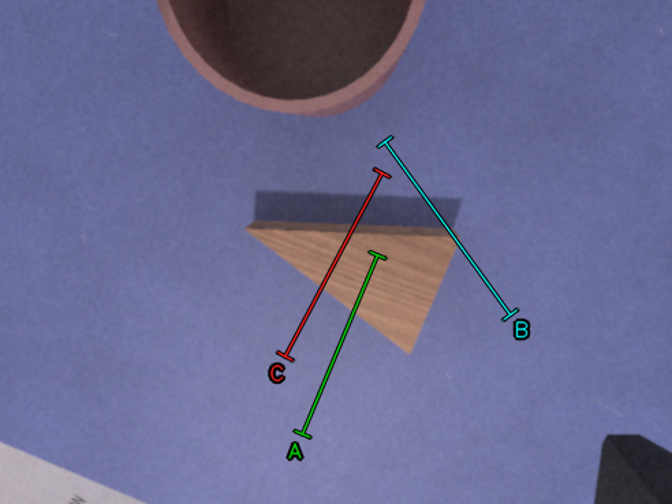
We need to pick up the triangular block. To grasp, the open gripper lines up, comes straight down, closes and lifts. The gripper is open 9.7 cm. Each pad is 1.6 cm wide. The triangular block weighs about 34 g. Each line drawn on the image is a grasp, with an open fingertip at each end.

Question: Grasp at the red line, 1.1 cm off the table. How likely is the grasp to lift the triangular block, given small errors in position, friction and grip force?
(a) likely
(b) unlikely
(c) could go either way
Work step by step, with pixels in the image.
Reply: Open fingertips: [285, 356] and [382, 173]
Way in: clear.
The fingers overlap it by 1.1 cm from their tips.
Width at the pads: 3.1 cm
Once gripped, the pads press on it about 20° from head-on.
Weight: about 34 g
Center of mass: [371, 269], 1.6 cm horizontally from the middle of where it's gripped
The pads can hold that.
Answer: a
